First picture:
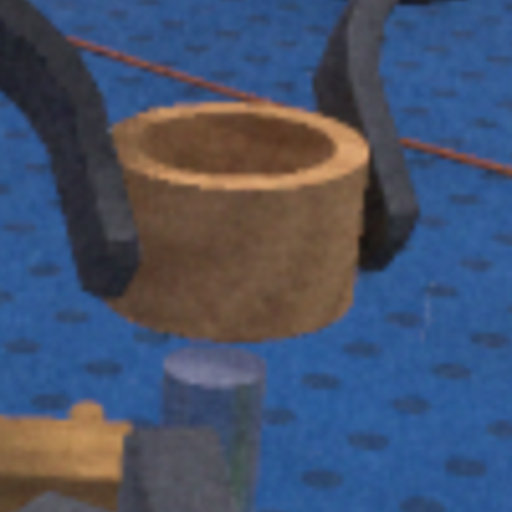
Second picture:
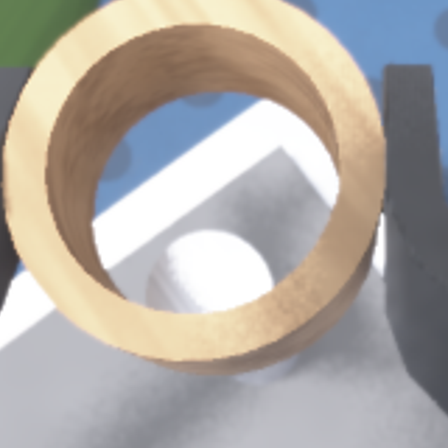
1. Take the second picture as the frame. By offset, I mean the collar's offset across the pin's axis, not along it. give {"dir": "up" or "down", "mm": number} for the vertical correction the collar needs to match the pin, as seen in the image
{"dir": "down", "mm": 5}

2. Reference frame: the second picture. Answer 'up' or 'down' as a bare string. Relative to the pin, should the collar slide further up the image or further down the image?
down

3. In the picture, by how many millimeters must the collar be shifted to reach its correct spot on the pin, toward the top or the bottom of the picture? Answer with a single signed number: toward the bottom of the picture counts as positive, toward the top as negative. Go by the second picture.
+5 mm

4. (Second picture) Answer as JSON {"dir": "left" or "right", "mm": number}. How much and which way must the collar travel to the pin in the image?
{"dir": "left", "mm": 2}

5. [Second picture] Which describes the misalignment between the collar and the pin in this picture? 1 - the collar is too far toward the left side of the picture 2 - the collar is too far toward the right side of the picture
2

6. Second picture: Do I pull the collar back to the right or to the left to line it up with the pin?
left
